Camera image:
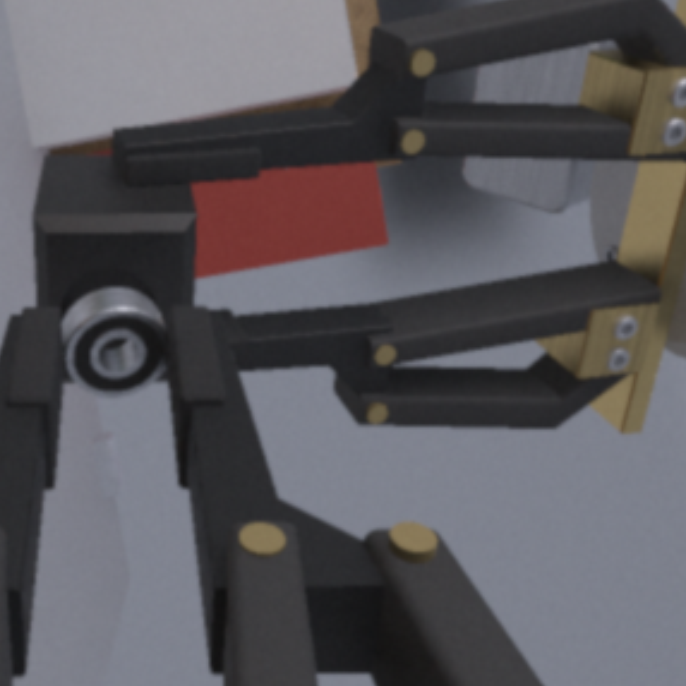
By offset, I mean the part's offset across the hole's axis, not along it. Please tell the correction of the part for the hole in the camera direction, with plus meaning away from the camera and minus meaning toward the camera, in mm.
+7 mm
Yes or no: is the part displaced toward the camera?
Yes
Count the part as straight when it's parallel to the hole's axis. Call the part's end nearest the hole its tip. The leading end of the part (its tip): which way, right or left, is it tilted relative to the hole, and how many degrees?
Left, 8.7°
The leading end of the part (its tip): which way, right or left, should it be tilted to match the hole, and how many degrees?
Right, 8.7°
